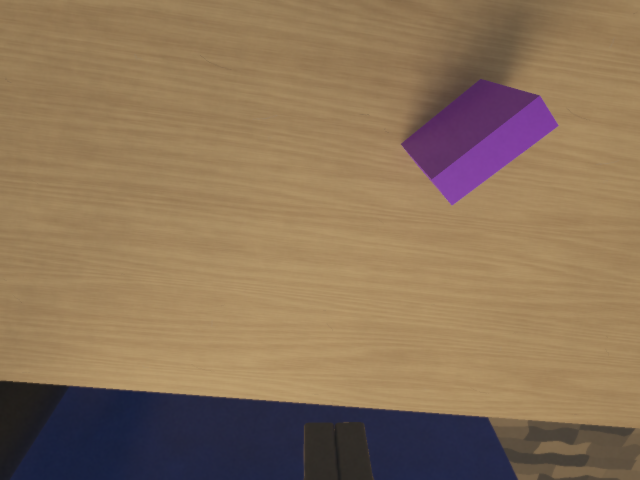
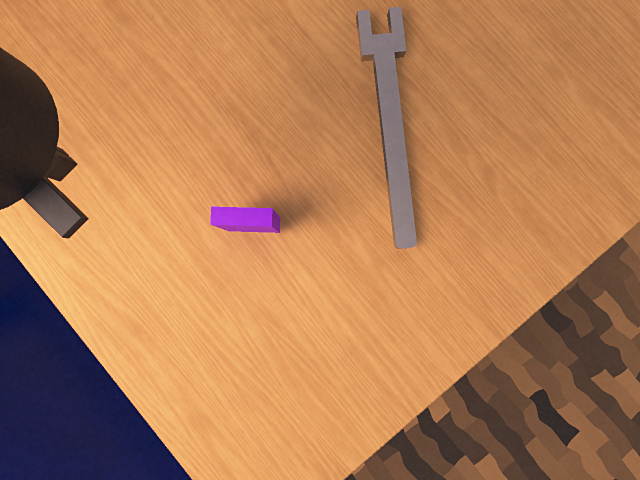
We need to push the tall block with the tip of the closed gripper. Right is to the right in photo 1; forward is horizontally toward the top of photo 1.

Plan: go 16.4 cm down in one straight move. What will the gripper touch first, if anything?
Nothing
